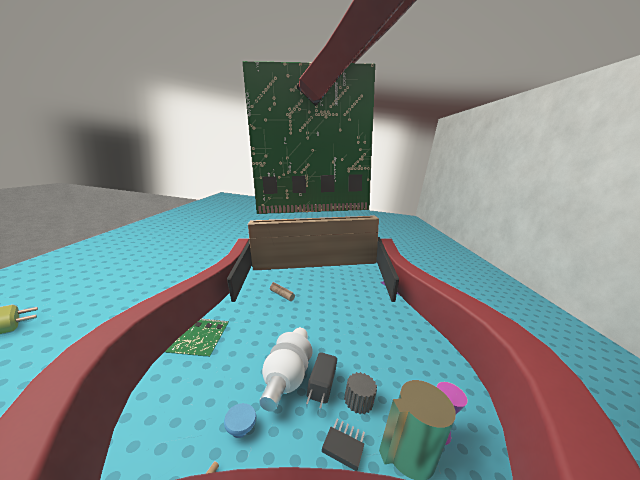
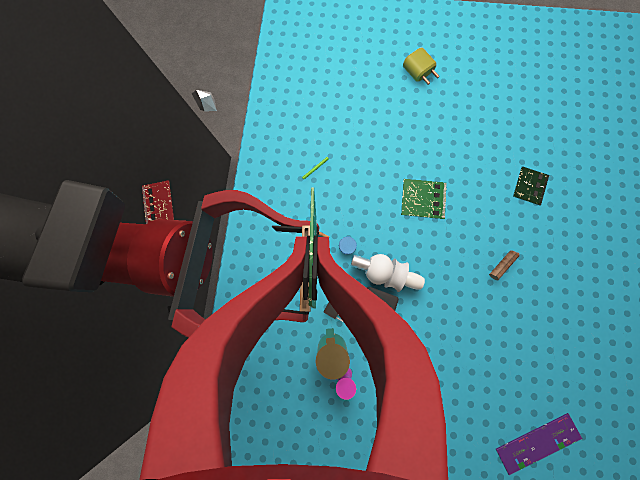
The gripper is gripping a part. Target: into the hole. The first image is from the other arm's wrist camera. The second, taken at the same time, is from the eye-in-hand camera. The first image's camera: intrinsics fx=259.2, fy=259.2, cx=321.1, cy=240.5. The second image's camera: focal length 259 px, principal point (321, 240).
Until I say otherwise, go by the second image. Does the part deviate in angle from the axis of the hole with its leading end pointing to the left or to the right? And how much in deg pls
0°

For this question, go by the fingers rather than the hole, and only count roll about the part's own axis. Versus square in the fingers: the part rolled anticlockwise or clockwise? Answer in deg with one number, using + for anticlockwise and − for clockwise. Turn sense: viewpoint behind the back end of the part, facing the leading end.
0

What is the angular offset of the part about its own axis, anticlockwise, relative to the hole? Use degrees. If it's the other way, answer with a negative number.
0

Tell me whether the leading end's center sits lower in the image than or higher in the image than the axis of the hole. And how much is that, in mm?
lower, 1 mm
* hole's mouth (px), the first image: (314, 219)
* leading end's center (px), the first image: (314, 211)
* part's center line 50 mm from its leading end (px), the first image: (311, 103)
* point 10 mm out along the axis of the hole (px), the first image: (313, 198)
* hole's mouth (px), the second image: (305, 266)
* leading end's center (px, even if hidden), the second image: (315, 266)
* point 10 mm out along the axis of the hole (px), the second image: (304, 264)
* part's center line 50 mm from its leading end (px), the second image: (312, 250)
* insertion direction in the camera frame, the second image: [0.01, 0.27, 0.96]
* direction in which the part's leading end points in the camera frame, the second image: [0.01, 0.27, 0.96]
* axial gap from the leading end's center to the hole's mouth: 2 mm
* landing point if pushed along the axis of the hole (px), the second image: (315, 267)
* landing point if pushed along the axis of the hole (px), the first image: (314, 216)
